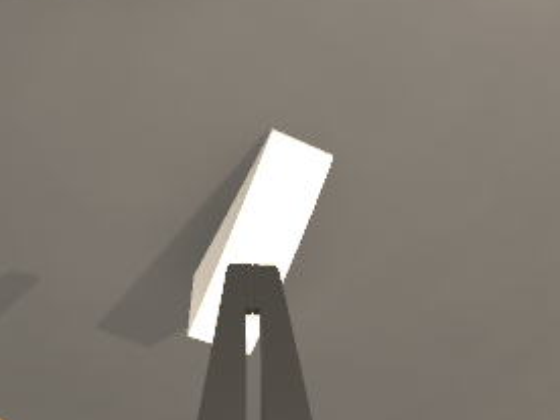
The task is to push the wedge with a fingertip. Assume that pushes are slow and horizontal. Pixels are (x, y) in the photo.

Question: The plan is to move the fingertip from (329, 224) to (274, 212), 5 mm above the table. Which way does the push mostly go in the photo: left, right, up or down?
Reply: left

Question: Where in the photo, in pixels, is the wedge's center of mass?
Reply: (247, 258)

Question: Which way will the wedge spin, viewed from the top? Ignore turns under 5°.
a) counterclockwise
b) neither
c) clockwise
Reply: a
